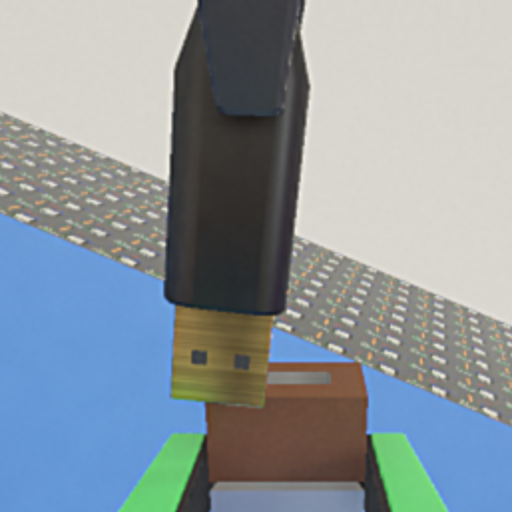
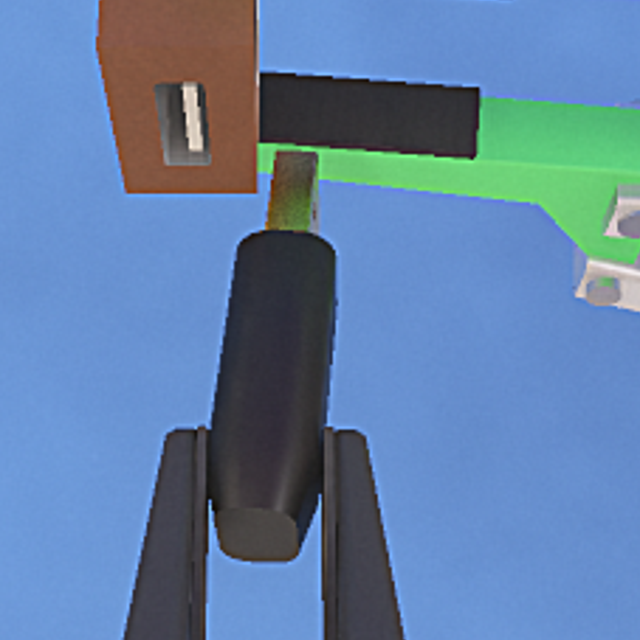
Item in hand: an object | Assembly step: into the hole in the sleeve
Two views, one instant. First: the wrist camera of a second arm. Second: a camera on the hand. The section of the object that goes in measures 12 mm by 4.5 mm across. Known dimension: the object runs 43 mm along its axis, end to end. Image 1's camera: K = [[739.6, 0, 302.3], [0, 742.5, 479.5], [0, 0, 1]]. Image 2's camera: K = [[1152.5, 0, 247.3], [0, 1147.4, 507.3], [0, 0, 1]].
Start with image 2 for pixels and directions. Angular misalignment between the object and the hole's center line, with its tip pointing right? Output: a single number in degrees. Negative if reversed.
5.8

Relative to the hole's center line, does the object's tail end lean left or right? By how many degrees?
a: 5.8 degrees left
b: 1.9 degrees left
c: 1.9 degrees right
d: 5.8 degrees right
a
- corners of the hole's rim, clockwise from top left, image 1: (245, 372), (330, 372), (331, 384), (242, 384)
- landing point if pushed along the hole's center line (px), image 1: (218, 409)

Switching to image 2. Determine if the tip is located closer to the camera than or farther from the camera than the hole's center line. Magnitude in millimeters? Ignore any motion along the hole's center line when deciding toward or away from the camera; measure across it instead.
8.2 mm farther
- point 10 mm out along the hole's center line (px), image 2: (180, 207)
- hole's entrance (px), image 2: (183, 126)
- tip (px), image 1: (217, 399)

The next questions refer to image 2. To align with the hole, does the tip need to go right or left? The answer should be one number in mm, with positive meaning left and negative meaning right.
12.3

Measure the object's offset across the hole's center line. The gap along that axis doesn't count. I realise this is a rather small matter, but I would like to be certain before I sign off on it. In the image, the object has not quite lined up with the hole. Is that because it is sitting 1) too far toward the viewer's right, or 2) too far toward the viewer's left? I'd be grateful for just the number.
1
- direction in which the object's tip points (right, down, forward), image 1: [-0.12, 0.92, 0.38]
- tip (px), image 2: (298, 190)

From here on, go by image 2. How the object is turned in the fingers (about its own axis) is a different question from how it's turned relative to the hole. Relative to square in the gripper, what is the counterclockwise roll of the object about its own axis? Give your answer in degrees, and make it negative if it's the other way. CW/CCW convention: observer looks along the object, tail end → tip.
4.0
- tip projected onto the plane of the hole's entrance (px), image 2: (298, 179)
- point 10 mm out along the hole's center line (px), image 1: (286, 309)

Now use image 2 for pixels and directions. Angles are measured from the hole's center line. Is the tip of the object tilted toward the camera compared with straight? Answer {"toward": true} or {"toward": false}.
{"toward": false}
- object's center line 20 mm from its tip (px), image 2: (281, 336)
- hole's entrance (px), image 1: (287, 378)
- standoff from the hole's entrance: 1.5 mm
